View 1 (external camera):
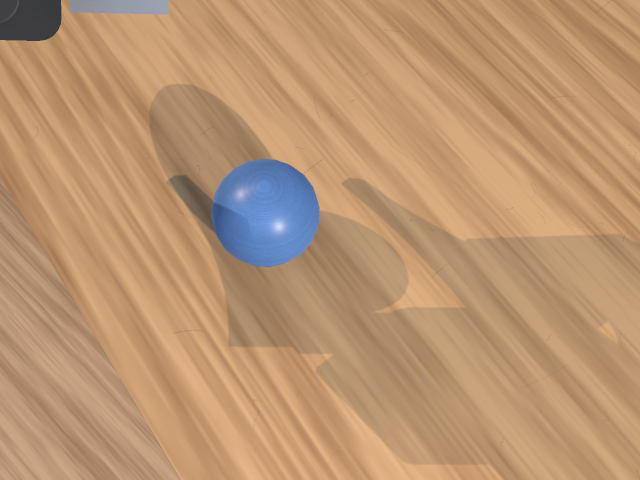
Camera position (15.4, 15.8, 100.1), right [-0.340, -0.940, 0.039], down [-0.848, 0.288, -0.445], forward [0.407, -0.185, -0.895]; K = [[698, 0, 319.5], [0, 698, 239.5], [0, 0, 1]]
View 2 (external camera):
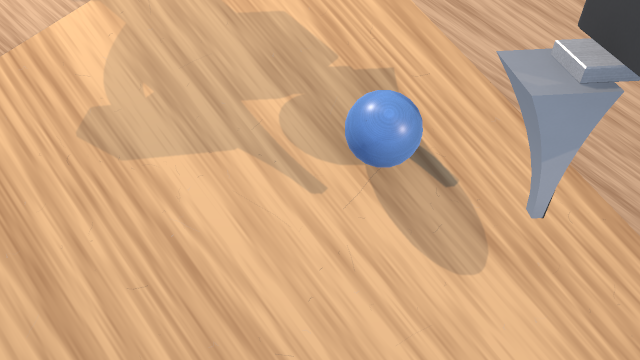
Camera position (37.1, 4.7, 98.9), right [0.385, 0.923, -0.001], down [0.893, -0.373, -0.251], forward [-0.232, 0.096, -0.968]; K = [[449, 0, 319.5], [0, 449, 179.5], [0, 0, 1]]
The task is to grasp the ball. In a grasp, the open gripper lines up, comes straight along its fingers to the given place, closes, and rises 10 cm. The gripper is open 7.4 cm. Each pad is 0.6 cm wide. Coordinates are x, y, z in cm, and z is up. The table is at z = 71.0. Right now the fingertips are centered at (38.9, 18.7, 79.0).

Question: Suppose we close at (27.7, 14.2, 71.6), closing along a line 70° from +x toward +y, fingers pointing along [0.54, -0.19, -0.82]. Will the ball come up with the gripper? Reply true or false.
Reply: false
